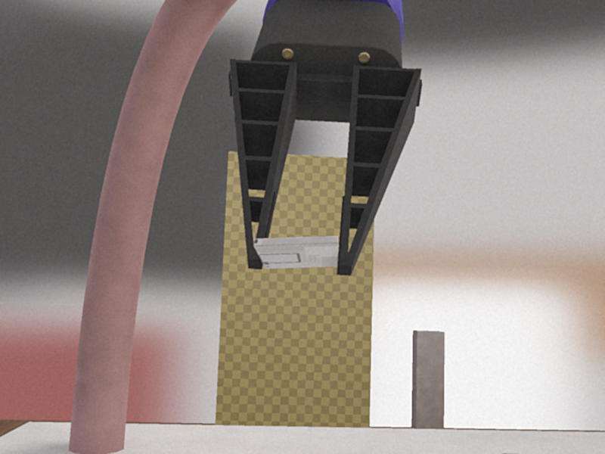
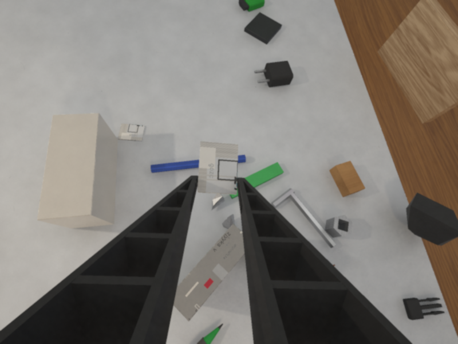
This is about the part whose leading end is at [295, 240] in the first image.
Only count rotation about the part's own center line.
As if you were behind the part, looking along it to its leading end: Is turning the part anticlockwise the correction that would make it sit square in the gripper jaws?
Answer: yes
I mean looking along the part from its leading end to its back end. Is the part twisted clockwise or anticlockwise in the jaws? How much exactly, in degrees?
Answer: anticlockwise, 6°
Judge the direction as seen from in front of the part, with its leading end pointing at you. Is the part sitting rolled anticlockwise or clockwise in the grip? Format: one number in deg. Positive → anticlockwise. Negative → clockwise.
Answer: 6
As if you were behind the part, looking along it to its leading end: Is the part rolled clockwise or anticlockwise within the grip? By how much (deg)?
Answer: clockwise, 6°
